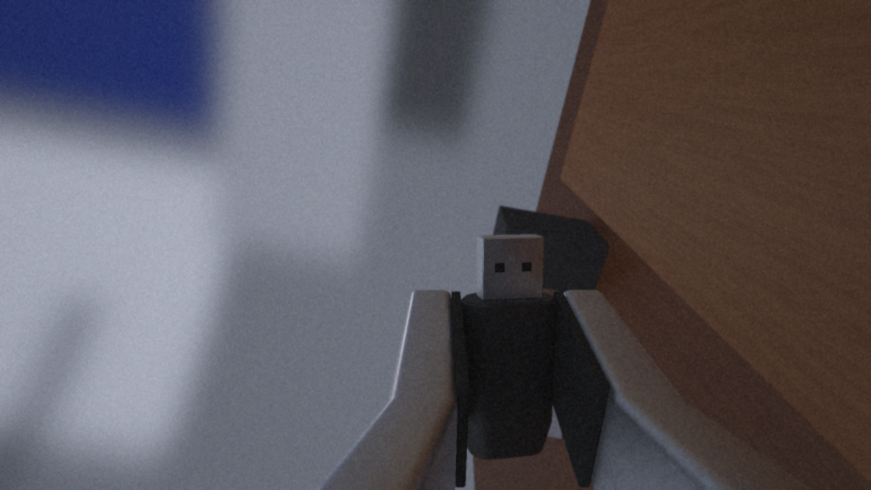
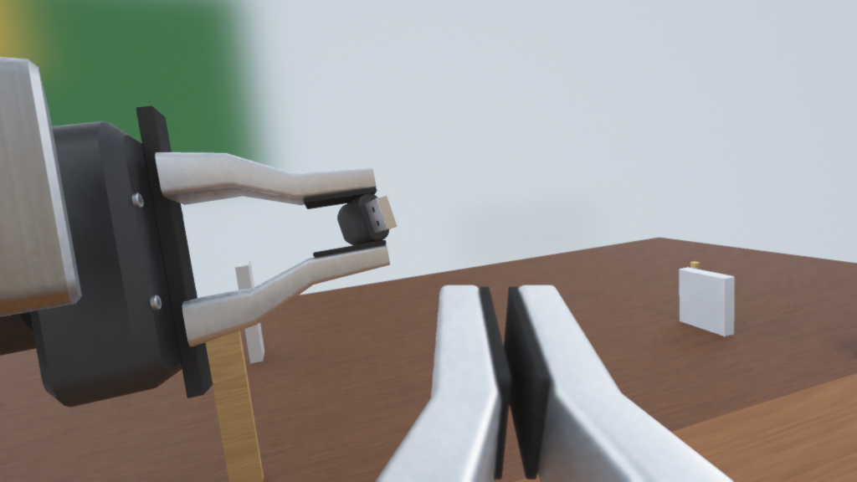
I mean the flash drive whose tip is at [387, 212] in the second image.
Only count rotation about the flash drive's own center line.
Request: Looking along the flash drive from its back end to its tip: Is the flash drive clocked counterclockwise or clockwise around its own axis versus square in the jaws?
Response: clockwise
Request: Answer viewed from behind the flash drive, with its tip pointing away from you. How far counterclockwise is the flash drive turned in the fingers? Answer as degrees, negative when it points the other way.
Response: -9.2
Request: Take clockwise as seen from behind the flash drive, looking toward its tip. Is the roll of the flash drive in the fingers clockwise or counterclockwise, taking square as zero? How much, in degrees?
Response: clockwise, 9.2°
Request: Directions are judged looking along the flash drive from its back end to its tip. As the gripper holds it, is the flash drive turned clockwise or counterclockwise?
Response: clockwise
